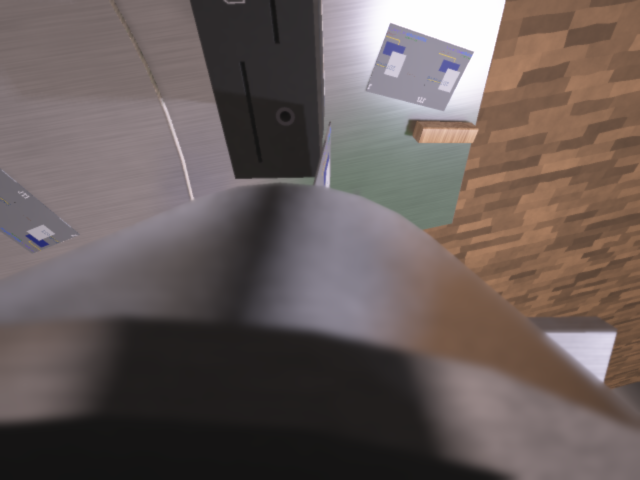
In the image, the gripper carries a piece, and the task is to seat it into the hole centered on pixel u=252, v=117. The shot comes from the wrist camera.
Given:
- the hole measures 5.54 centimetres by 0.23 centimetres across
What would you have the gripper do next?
Tilt the piece's rear end 6 degrees to the right and 5 degrees toward the viewer, pivoting on its tip. Turn it 2 degrees anticlockwise, as seen from its rear end. Move the piece 4.67 cm to the left and 1.32 cm toward the viewer. Then push it straight in.
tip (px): (329,165)
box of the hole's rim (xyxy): [239, 61, 262, 162]
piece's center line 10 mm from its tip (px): (327,176)
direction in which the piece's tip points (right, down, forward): [0.14, -0.74, 0.66]
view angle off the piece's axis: 36 degrees
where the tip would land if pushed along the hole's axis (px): (329,156)
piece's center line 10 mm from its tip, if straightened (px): (329,175)
